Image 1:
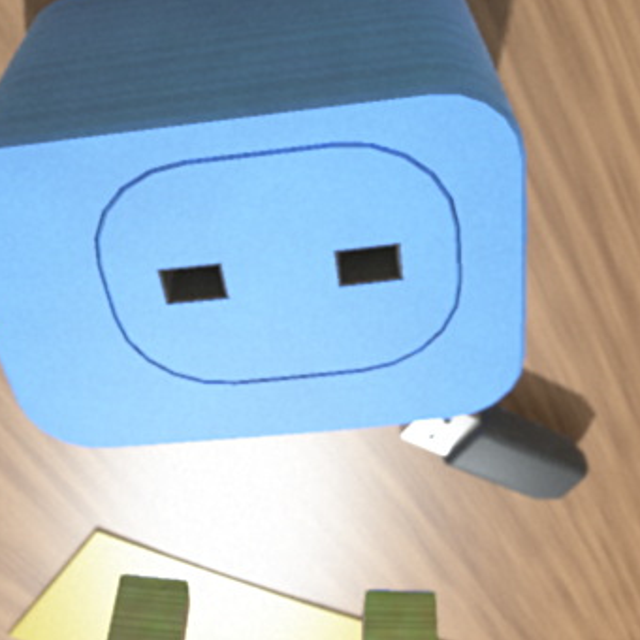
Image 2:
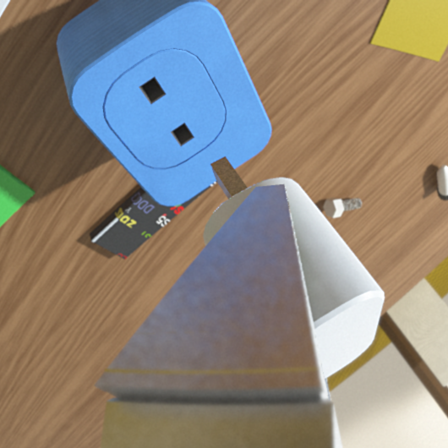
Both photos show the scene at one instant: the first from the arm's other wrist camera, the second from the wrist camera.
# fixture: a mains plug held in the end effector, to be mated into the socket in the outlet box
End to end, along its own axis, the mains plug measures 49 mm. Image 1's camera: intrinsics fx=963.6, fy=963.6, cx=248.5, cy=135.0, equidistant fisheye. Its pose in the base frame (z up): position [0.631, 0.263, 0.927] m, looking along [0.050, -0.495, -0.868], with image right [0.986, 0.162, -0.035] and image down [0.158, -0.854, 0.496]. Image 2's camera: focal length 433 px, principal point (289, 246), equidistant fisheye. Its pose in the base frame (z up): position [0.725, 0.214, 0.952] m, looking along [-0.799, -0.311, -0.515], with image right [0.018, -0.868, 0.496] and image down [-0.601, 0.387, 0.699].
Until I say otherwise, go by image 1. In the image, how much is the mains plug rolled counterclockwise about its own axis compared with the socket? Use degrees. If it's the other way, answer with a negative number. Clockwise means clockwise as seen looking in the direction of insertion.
-9

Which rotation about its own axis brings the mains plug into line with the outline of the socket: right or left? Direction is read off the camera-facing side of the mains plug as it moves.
left

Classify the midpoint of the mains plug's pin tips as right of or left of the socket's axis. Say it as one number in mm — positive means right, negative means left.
+0.2

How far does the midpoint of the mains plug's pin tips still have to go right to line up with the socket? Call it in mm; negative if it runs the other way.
-0.2

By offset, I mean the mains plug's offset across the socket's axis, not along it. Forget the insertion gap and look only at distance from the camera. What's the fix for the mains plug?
Move it toward the camera.

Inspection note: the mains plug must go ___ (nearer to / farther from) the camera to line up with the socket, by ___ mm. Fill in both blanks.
Nearer to, 2.3 mm

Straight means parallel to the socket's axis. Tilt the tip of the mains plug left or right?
Left

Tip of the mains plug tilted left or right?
Right

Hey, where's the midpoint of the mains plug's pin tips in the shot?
(277, 594)

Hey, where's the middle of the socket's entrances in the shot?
(280, 275)

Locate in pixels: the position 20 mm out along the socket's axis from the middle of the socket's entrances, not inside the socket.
(278, 389)

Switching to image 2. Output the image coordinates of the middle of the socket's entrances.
(168, 113)

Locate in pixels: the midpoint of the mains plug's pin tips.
(229, 194)

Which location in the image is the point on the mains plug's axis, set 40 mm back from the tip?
(312, 318)

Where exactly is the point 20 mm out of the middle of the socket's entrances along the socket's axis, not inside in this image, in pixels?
(188, 146)

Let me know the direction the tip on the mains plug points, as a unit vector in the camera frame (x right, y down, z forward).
[-0.51, -0.72, 0.47]

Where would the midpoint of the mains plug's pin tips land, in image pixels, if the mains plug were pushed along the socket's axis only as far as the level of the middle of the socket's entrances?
(174, 110)

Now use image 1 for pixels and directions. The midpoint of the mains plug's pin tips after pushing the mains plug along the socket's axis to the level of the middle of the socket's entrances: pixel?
(281, 289)

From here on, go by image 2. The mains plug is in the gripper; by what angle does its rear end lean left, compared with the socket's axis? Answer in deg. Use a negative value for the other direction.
0

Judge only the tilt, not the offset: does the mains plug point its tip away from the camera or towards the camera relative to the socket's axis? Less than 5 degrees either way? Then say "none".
none
